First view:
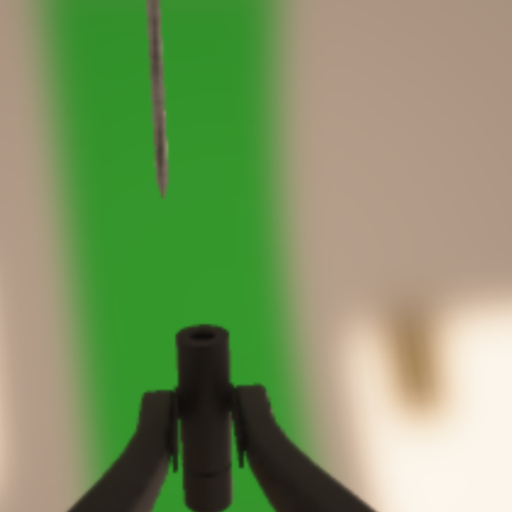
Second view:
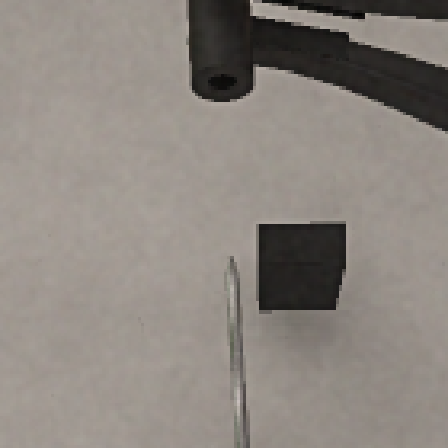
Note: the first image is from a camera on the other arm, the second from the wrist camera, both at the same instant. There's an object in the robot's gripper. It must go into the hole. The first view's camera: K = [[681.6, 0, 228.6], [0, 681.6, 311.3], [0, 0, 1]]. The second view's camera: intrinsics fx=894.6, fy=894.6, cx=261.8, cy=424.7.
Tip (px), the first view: (163, 198)
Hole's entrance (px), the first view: (202, 334)
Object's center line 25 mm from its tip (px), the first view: (155, 40)
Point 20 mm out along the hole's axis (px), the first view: (198, 230)
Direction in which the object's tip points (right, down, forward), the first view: [0.02, 0.93, 0.38]
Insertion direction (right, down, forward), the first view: [0.02, 0.93, 0.37]
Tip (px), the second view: (231, 255)
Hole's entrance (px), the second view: (222, 84)
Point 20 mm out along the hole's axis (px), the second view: (228, 202)
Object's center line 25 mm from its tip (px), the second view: (240, 411)
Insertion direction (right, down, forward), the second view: [-0.05, -0.98, 0.21]
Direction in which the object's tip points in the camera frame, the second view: [-0.06, -0.98, 0.21]
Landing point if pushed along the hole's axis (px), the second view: (223, 105)
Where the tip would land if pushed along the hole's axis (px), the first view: (170, 338)
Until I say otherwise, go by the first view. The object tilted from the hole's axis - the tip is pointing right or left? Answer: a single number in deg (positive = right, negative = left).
-0.1
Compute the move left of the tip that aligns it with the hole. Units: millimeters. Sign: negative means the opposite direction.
-5.9
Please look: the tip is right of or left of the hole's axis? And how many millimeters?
Left, 5.9 mm
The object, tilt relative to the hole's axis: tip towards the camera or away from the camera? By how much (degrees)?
Away, 0.7°
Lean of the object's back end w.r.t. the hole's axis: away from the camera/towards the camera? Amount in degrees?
Towards, 0.7°
